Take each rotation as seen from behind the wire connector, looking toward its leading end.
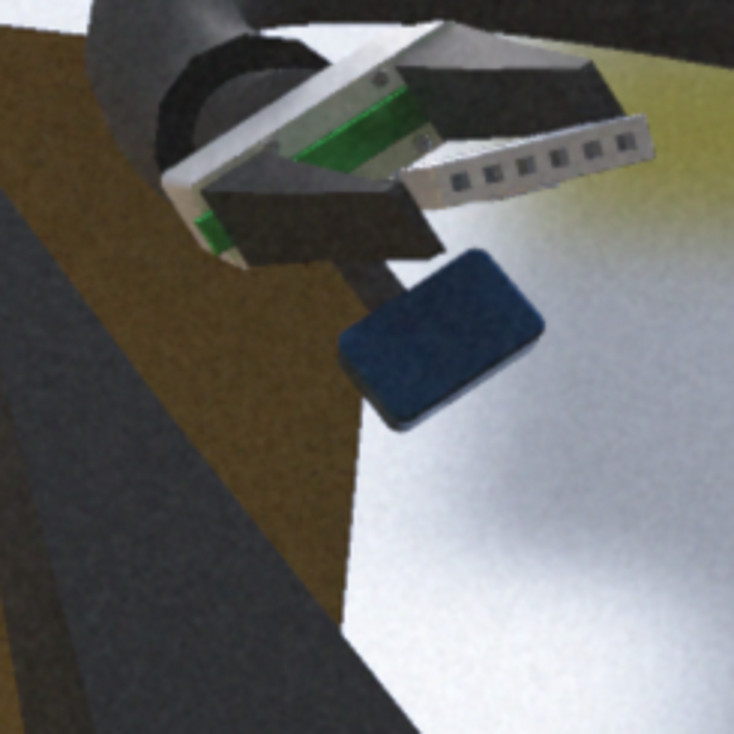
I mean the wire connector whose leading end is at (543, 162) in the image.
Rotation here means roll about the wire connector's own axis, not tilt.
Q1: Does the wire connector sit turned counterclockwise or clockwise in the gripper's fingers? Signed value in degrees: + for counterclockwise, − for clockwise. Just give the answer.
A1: 19

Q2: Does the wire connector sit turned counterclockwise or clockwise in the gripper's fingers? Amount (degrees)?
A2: Counterclockwise, 19 degrees
